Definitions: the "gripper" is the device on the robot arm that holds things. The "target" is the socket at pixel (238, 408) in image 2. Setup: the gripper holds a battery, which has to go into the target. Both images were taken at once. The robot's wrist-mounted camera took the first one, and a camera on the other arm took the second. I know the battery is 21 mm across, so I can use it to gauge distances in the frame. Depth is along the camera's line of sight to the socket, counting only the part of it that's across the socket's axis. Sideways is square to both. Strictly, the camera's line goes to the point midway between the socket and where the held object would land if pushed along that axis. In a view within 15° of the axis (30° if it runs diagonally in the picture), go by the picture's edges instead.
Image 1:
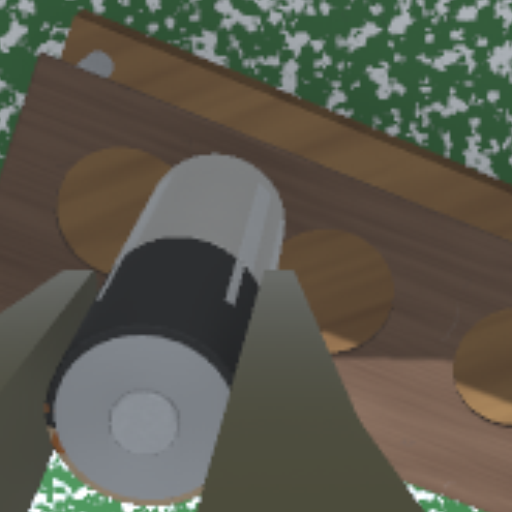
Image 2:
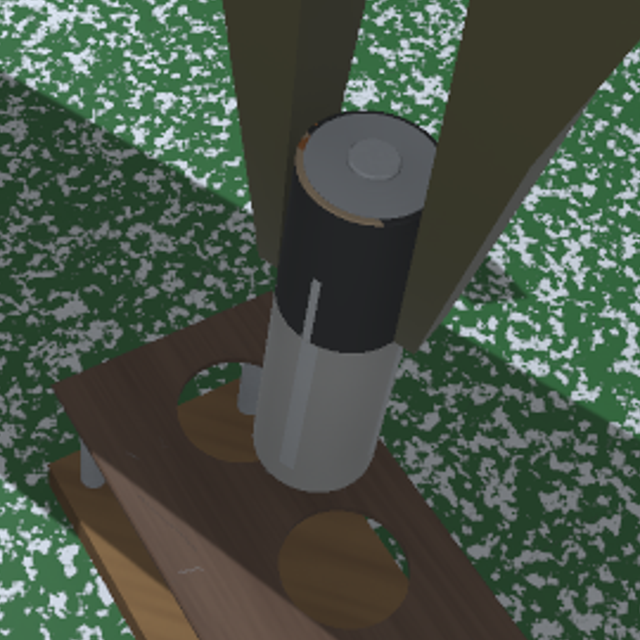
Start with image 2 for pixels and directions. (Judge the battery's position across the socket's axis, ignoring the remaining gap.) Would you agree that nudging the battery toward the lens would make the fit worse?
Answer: Yes

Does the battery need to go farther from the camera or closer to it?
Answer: Farther from the camera, by 6 mm.
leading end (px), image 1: (217, 219)
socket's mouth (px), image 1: (124, 215)
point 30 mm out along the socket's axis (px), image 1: (86, 279)
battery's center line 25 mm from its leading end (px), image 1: (197, 274)
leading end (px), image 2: (313, 439)
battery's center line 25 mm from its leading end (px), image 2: (331, 356)
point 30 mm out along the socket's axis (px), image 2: (252, 307)
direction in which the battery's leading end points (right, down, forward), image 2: [-0.08, 0.64, 0.77]
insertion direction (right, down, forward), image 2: [-0.08, 0.64, 0.77]
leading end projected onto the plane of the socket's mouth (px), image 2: (310, 453)
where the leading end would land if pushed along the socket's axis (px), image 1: (220, 210)

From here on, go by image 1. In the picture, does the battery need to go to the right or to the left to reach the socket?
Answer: It needs to go to the left.

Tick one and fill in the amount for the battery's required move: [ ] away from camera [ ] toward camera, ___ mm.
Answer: Away from camera, 7 mm

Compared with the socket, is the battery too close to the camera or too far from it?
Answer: Too close
